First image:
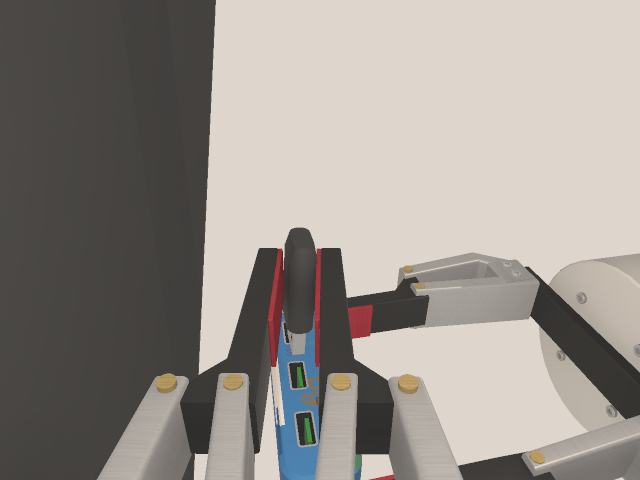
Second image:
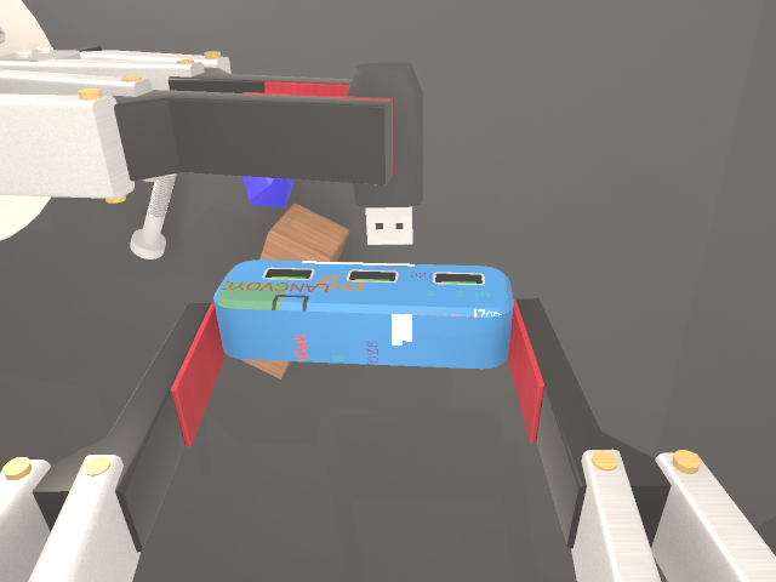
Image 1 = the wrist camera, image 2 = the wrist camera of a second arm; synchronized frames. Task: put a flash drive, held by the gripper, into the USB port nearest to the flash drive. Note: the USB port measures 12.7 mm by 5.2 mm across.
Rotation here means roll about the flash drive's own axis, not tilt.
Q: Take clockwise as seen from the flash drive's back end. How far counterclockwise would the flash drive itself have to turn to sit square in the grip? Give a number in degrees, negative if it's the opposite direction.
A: -12.5
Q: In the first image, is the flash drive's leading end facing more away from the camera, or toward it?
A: away
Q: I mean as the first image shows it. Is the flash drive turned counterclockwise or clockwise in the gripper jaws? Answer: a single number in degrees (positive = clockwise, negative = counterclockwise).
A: -12.5
